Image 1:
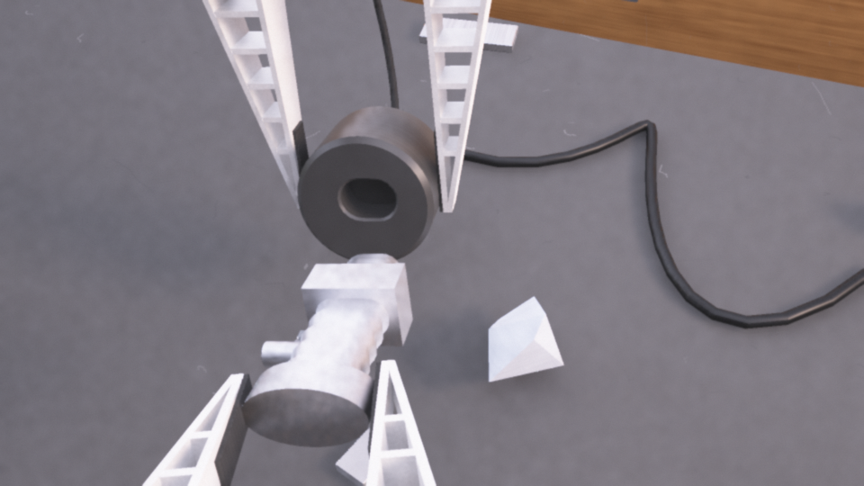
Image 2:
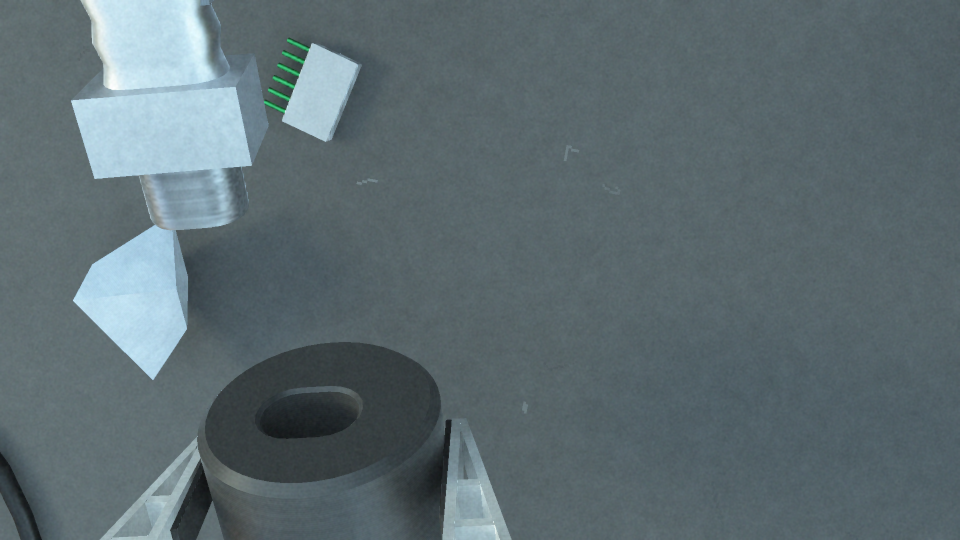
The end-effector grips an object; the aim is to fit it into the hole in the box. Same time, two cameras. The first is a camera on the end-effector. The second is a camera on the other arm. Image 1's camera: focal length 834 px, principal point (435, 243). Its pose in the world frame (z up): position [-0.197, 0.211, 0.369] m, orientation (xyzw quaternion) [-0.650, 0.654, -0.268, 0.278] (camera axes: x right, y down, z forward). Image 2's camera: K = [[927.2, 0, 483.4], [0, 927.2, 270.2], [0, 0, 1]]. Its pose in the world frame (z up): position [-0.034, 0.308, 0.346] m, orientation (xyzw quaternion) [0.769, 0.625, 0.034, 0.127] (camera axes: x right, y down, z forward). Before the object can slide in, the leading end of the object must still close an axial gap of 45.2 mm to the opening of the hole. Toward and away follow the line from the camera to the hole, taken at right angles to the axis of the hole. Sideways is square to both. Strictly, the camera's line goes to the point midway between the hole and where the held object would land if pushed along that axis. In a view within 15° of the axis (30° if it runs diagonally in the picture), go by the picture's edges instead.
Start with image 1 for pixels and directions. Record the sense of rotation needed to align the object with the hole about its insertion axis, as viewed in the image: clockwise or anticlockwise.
clockwise
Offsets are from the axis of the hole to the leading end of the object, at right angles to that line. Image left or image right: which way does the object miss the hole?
Image right
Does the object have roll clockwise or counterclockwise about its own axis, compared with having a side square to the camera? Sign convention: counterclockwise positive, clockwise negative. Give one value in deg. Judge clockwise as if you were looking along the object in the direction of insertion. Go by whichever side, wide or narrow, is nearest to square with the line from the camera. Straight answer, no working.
30.2
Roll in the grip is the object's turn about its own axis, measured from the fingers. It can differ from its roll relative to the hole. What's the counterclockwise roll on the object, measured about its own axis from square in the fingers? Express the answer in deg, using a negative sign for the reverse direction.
0.1
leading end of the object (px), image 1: (374, 270)
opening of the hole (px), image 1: (367, 200)
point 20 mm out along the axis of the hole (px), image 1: (353, 225)
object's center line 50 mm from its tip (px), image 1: (328, 366)
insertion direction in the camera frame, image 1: [0.17, -0.46, 0.87]
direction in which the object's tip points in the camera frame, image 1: [0.17, -0.46, 0.87]
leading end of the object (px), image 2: (201, 214)
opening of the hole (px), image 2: (309, 411)
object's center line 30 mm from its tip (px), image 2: (163, 57)
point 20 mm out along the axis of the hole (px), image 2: (292, 331)
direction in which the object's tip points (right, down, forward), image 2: [0.07, 0.87, 0.49]
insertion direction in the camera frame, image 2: [0.07, 0.87, 0.49]
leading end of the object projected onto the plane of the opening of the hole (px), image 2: (248, 406)
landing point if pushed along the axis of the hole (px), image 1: (405, 208)
